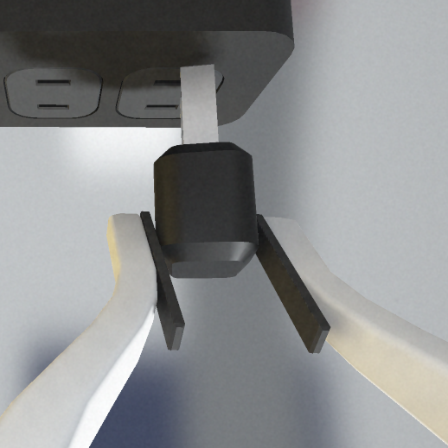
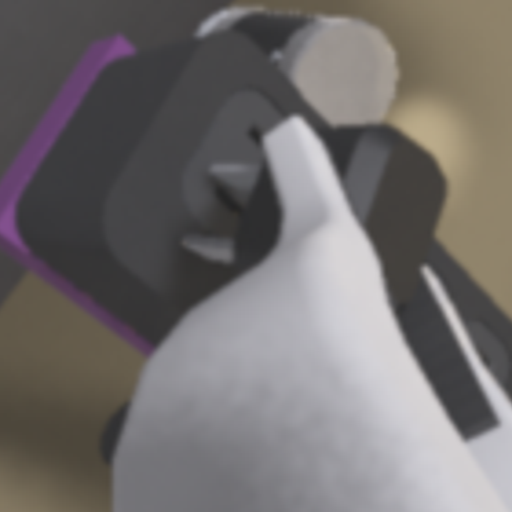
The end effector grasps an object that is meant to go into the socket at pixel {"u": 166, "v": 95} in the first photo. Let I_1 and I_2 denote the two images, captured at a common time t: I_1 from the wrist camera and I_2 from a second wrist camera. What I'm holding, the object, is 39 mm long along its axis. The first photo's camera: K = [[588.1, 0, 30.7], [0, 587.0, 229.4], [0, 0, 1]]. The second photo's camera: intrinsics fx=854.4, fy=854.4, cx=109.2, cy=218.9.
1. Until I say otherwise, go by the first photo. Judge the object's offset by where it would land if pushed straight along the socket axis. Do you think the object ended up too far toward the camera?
Yes
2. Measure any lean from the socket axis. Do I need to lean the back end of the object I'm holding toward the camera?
No.
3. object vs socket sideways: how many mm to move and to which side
6.2 mm, left
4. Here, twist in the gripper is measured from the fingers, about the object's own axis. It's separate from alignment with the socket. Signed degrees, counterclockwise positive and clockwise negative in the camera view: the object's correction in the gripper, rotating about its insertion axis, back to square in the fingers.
-15°
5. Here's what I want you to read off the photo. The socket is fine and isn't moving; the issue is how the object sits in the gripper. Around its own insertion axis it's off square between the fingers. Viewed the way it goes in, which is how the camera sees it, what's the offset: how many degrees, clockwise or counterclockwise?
15 degrees counterclockwise
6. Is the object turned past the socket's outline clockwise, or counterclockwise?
counterclockwise
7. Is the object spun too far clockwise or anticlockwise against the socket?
anticlockwise
